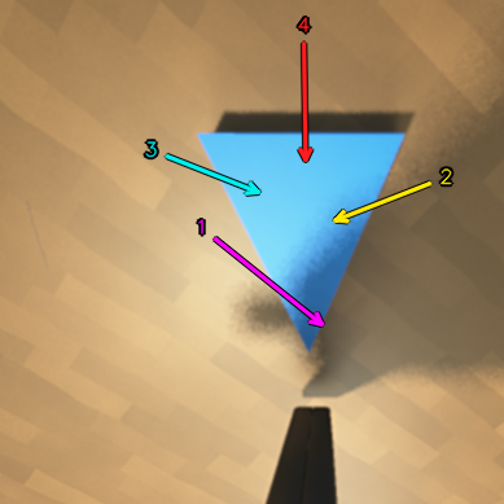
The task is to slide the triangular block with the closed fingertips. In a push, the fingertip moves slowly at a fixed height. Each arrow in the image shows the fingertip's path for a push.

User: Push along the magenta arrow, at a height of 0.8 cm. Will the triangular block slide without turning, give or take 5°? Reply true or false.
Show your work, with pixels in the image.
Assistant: The push goes from [215, 238] to [321, 324].
In the image, it goes mostly right.
The center of mass is at [306, 214].
The push's line passes below the center of mass.
Pushing right, below the center of mass, turns it counterclockwise.
Answer: false
